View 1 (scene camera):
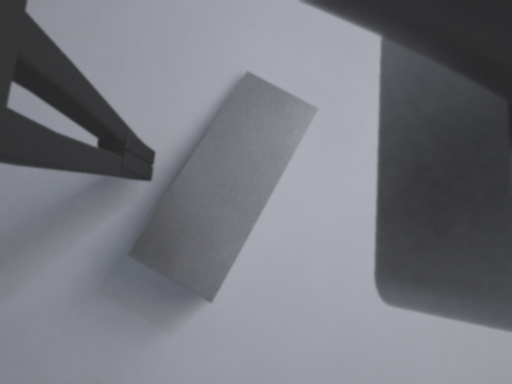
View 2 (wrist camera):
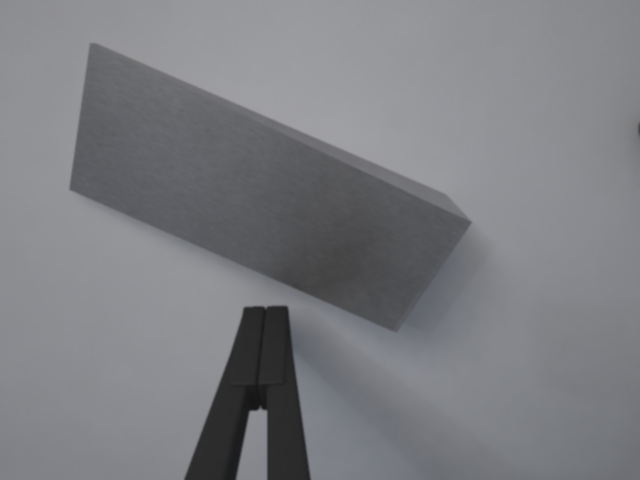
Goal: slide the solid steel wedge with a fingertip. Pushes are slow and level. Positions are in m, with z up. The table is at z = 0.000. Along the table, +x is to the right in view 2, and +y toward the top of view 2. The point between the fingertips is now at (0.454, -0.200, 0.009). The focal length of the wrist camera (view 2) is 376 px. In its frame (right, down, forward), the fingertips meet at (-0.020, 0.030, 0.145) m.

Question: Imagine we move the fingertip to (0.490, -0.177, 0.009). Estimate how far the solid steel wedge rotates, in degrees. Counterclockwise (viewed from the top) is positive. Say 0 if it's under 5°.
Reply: 19

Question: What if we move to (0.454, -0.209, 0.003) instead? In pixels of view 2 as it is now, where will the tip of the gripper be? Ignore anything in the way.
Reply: (269, 325)

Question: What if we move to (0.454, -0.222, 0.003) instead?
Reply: (273, 349)
